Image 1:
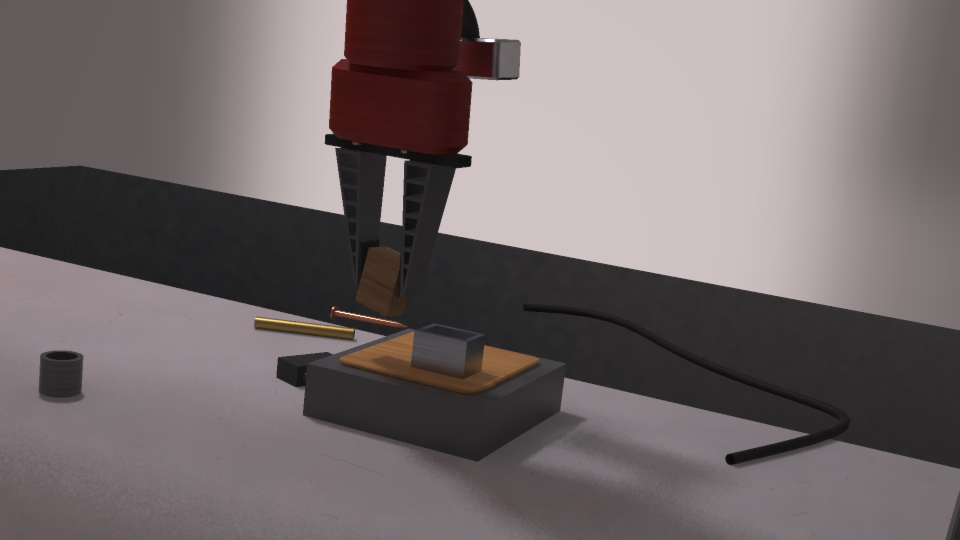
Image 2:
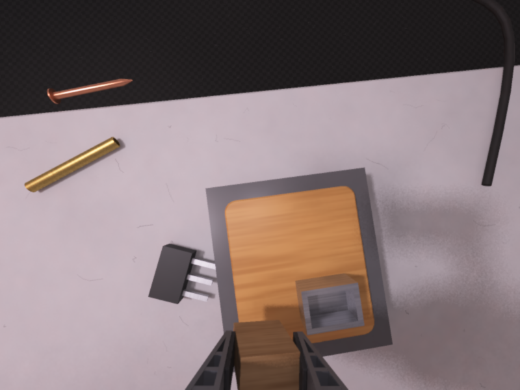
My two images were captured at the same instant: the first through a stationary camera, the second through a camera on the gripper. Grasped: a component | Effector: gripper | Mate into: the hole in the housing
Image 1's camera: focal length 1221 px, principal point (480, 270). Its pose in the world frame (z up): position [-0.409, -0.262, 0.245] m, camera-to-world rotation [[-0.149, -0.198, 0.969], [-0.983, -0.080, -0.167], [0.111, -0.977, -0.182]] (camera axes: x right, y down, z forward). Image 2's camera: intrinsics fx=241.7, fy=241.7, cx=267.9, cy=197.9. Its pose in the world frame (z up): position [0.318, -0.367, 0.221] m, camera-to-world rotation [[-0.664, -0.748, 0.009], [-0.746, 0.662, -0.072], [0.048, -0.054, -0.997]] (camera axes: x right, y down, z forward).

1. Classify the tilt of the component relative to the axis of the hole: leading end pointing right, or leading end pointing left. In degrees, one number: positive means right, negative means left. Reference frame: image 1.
-9.2
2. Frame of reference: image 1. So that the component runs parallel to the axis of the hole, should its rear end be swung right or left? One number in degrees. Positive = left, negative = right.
9.2
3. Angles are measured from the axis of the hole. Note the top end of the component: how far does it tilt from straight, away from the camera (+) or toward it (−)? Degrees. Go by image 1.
-4.6°
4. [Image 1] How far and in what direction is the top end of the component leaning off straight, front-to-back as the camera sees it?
4.6° toward the camera
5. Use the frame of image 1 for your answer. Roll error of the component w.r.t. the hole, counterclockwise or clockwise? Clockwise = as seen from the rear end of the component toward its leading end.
clockwise
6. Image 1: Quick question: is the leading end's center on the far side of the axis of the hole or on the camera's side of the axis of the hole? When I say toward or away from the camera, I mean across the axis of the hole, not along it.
far side
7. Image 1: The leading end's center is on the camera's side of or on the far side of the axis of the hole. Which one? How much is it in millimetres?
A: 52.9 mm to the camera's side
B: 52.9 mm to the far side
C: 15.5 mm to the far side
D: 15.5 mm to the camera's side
C
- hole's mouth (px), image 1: (450, 332)
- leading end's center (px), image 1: (379, 307)
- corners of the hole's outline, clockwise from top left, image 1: (421, 330), (436, 325), (478, 334), (464, 339)
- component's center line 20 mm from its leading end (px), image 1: (387, 275)
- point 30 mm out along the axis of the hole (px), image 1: (455, 280)
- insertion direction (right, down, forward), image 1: [-0.11, 0.98, 0.18]
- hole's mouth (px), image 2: (332, 308)
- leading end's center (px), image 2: (256, 336)
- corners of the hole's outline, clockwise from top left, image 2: (307, 296), (353, 289), (358, 320), (312, 328)
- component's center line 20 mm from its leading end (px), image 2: (264, 357)
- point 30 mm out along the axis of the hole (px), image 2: (354, 336)
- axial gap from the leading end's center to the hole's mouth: 6.4 mm
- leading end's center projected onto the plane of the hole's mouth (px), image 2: (256, 330)
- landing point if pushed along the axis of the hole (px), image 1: (378, 318)
